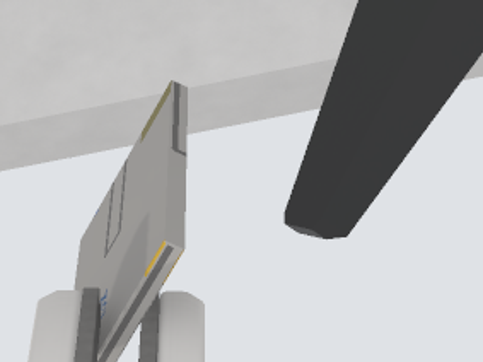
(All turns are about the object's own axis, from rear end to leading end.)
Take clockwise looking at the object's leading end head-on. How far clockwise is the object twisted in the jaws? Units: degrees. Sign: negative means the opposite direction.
-27
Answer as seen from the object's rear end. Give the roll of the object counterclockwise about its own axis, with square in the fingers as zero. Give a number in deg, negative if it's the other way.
-27
